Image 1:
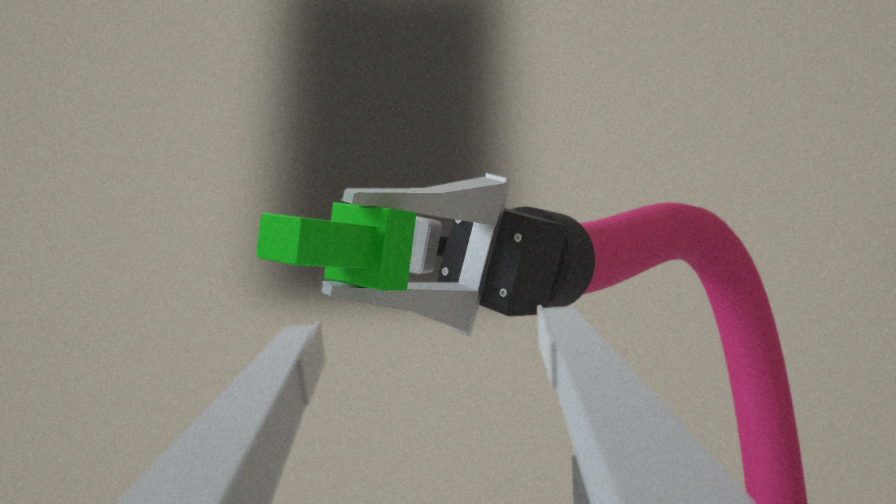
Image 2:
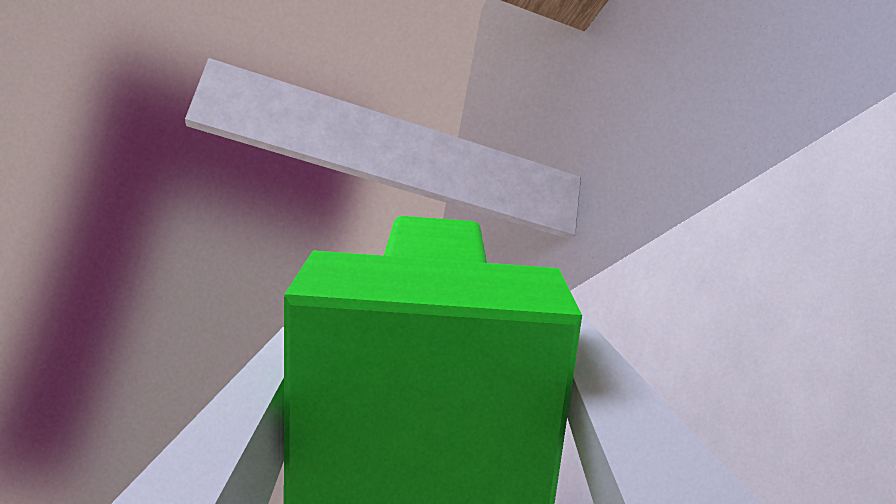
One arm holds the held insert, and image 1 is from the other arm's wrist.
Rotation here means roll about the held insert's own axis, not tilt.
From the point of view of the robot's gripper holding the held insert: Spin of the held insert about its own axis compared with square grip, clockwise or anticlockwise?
clockwise
